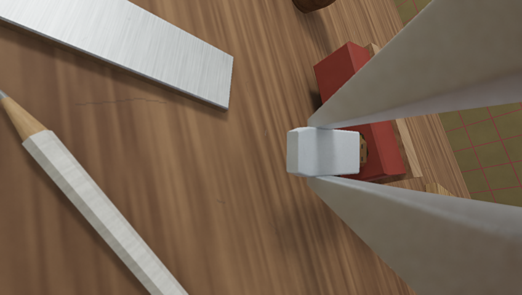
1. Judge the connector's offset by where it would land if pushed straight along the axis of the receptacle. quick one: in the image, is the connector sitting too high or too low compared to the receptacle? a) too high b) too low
b
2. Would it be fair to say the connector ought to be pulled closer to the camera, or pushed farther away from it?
pushed
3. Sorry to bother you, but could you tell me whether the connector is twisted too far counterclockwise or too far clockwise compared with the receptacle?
Clockwise
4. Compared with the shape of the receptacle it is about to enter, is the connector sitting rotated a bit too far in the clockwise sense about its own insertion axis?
Yes
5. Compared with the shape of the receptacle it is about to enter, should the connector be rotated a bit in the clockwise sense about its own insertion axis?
No
